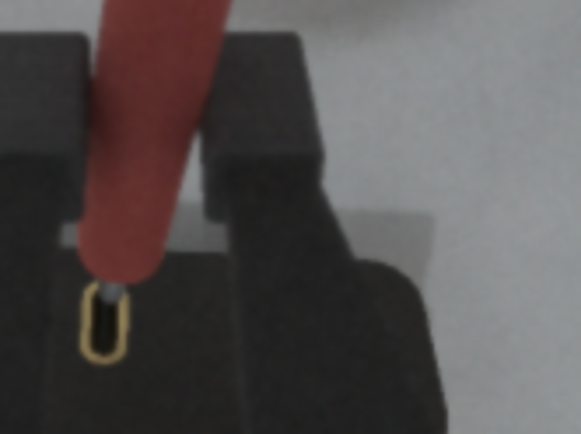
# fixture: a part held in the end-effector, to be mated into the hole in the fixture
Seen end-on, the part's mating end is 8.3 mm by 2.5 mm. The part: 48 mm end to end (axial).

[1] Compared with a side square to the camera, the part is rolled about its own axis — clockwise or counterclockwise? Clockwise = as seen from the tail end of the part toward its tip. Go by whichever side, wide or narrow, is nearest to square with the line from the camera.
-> Counterclockwise
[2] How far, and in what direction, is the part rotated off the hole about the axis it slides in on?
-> 6 degrees counterclockwise
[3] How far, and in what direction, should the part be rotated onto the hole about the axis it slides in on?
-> 6 degrees clockwise
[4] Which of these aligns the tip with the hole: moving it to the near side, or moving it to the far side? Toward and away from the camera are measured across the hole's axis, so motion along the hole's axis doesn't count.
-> Far side
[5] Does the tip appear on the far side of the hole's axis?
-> No
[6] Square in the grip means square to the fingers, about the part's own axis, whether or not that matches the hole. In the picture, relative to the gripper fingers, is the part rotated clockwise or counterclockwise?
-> It's rotated counterclockwise.
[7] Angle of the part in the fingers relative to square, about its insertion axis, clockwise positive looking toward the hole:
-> -5°
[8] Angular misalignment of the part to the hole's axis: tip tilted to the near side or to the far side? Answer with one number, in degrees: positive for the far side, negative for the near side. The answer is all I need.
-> +8
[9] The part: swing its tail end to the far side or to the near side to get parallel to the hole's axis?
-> Far side
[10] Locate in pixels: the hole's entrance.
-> (104, 321)
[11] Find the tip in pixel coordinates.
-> (108, 264)
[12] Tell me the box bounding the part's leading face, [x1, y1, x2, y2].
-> [93, 228, 124, 303]
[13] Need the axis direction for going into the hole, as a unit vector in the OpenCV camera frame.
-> [-0.06, 0.72, 0.69]
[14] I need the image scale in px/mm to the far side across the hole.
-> 8.0
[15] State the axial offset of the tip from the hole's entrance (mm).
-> 10.8
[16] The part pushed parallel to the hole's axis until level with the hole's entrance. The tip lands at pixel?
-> (104, 333)
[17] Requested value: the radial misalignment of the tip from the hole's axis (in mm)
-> 1.6
